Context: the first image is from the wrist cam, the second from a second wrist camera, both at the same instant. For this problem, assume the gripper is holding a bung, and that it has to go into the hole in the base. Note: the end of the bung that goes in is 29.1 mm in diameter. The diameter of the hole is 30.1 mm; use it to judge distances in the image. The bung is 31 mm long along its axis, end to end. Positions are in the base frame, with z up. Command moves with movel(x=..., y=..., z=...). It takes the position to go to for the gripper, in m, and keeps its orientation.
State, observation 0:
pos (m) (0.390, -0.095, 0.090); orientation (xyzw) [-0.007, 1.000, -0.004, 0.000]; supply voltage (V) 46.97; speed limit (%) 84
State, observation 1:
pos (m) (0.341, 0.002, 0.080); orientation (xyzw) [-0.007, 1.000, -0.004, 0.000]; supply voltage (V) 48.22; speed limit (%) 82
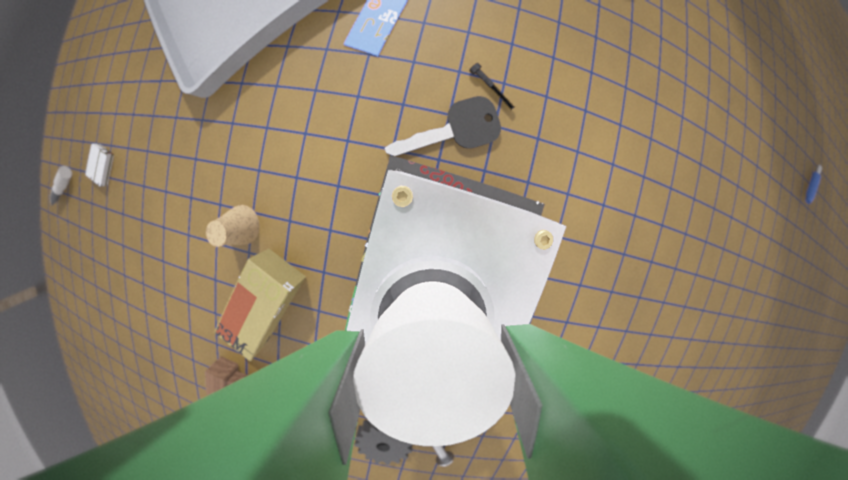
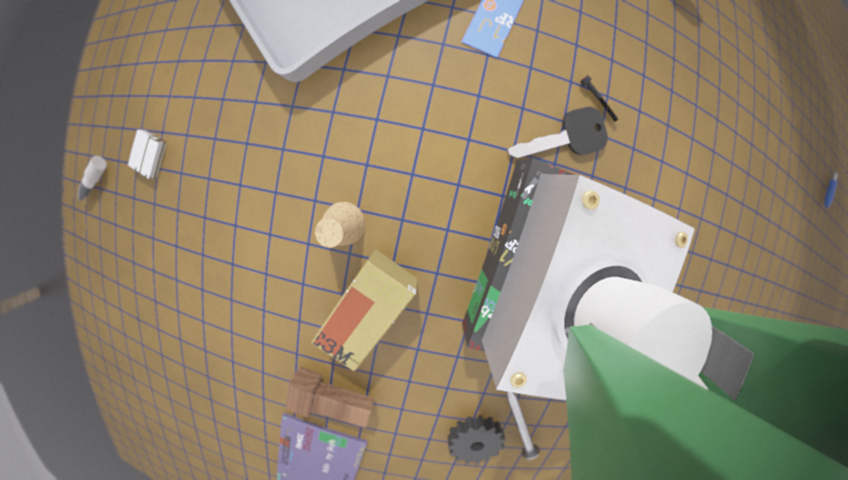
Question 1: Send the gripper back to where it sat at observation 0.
movel(x=0.390, y=-0.095, z=0.090)
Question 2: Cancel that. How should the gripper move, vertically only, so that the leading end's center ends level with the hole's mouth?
movel(x=0.341, y=0.002, z=0.080)
